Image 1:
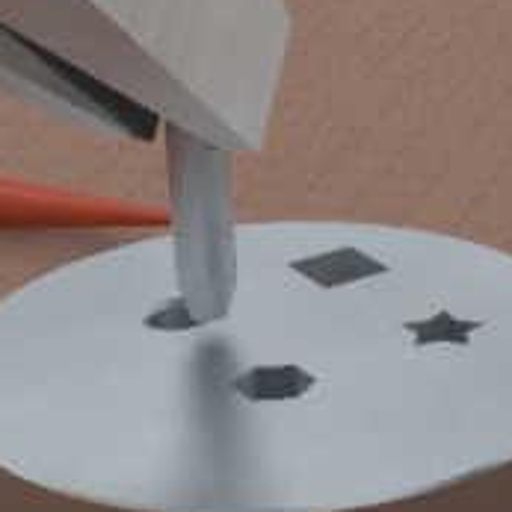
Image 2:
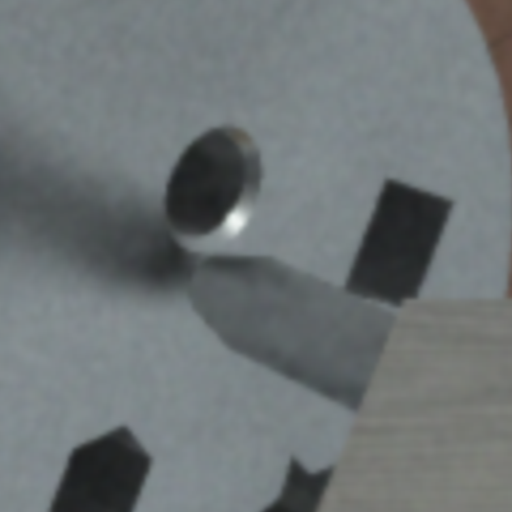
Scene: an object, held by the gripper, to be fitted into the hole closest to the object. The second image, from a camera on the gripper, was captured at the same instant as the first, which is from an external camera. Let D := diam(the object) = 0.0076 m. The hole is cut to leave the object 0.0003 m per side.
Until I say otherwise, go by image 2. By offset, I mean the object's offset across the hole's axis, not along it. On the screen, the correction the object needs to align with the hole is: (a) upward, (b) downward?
(a) upward

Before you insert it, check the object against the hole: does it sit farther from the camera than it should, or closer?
Farther

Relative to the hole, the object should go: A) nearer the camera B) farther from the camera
A
